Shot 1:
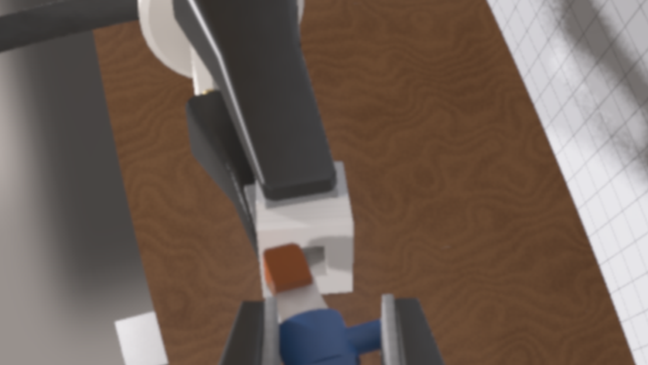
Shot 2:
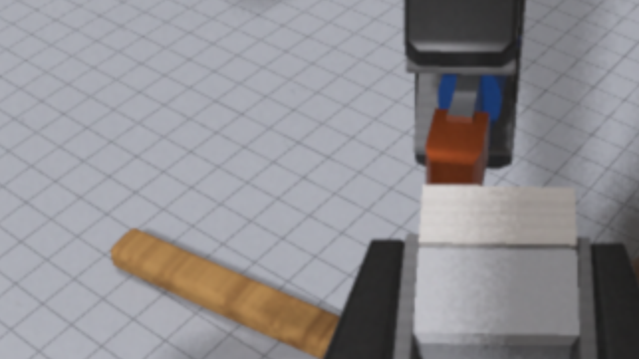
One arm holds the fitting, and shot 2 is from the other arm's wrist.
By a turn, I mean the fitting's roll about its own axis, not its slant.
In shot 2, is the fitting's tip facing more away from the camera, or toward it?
toward
